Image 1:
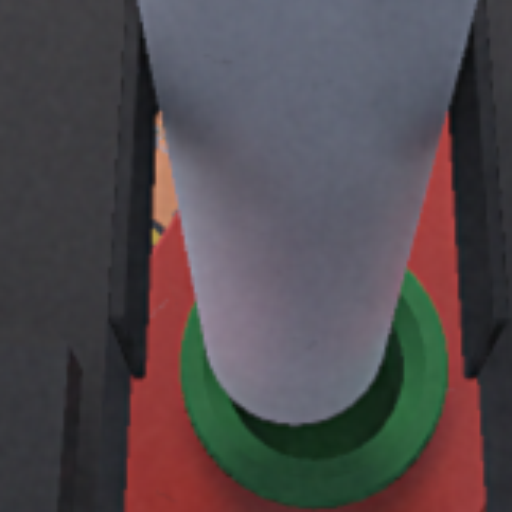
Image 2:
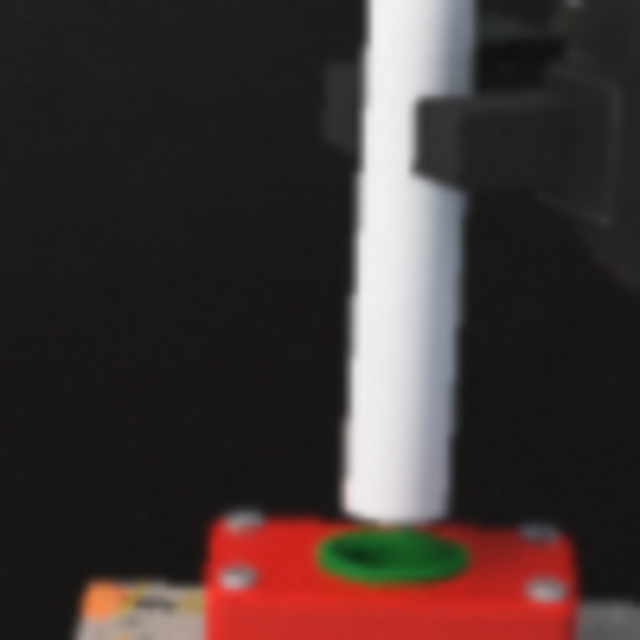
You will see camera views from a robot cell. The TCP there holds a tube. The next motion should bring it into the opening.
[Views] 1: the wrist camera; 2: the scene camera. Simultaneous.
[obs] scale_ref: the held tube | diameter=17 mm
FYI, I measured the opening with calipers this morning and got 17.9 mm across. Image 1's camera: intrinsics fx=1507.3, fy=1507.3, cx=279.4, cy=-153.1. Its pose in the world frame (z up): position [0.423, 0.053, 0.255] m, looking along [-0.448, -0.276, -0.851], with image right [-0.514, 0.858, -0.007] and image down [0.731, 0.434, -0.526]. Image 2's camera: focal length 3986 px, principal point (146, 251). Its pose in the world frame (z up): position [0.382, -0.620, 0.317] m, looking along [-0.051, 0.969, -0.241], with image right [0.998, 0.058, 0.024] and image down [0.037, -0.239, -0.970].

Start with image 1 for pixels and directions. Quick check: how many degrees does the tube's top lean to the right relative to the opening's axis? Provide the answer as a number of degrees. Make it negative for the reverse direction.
0
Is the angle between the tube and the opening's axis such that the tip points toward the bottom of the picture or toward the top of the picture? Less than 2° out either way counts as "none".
none
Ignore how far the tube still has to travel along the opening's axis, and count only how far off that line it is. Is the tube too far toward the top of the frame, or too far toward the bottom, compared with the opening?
Too far toward the top
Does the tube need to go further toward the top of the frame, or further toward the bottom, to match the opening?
Further toward the bottom
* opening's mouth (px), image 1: (314, 359)
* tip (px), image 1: (294, 328)
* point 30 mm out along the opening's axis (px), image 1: (318, 272)
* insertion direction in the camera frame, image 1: [0.01, 0.53, 0.85]
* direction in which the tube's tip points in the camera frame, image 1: [0.00, 0.51, 0.86]
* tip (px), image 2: (395, 507)
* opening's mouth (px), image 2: (392, 550)
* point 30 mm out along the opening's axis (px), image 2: (399, 383)
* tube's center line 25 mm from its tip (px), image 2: (403, 366)
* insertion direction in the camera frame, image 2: [-0.02, 0.97, 0.24]
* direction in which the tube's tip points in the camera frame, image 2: [-0.04, 0.97, 0.23]
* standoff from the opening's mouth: 8.5 mm
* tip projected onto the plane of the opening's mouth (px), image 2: (393, 554)
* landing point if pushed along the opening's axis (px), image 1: (294, 350)
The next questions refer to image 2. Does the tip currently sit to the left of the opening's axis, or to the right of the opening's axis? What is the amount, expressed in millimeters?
0.2 mm right
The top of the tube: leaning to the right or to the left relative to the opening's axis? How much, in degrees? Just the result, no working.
1° right
